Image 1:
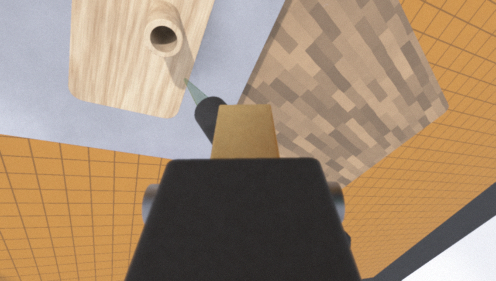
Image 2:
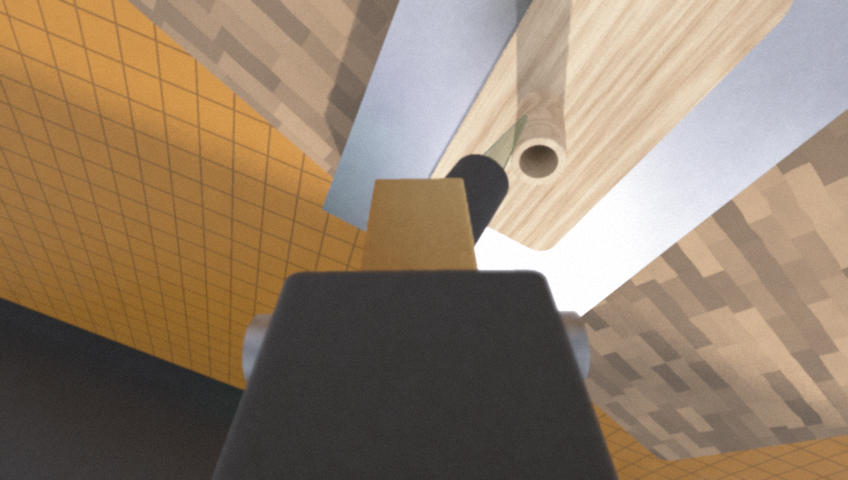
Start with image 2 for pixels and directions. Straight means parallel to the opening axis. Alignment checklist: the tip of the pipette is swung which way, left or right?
right
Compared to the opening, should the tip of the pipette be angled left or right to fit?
Left.
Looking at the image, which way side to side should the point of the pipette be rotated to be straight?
Left
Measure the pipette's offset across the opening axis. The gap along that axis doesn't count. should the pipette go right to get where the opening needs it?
yes
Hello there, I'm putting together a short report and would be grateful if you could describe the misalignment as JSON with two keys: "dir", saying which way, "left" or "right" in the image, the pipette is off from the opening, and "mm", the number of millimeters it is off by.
{"dir": "left", "mm": 4.3}
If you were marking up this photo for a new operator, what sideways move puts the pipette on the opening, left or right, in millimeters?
Right, 4.3 mm
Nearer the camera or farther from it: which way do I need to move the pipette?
Farther from it.
